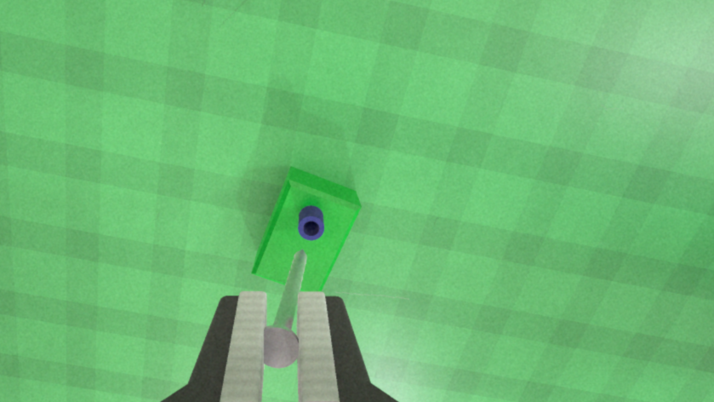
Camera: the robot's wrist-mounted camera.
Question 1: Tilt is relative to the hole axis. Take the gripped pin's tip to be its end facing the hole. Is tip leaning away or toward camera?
away
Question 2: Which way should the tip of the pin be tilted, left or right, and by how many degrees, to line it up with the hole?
Left, 5 degrees
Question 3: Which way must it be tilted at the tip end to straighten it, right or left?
left
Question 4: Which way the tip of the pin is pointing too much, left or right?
It points too much to the right.
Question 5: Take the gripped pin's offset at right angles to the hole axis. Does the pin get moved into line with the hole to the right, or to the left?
right
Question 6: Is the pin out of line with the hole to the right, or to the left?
left
